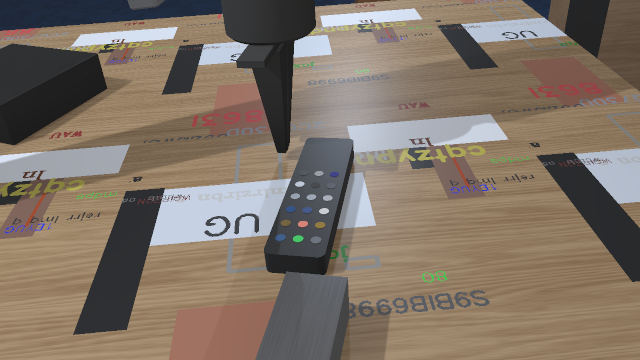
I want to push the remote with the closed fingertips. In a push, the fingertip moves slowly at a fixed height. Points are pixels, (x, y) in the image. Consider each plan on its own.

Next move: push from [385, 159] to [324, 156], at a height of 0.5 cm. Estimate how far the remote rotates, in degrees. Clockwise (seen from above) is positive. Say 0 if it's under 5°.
-17

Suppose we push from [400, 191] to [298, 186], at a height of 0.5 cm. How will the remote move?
It slides, and turns counterclockwise by about 25° (seen from above).

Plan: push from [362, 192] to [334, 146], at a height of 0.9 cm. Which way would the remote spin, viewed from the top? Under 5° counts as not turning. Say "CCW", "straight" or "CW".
CCW

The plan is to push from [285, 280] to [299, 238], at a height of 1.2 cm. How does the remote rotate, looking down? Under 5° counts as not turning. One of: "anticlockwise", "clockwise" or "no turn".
no turn

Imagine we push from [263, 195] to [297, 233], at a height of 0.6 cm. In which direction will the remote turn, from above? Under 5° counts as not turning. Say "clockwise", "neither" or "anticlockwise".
anticlockwise
